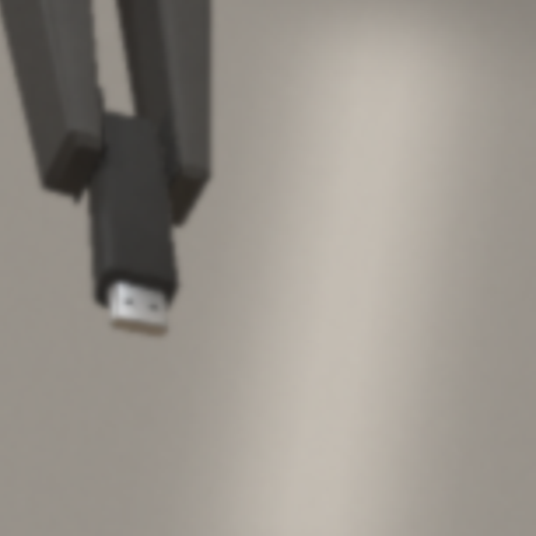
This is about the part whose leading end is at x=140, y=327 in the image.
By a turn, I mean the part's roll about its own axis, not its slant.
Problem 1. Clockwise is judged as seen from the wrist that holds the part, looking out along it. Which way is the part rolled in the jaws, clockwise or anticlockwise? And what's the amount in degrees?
clockwise, 4 degrees
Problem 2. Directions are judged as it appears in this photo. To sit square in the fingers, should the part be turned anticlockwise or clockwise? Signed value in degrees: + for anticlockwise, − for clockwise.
-4
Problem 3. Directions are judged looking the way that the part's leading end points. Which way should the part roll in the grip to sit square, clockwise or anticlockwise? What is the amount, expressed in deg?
anticlockwise, 4 degrees
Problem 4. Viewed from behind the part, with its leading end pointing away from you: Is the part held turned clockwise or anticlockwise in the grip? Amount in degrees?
clockwise, 4 degrees
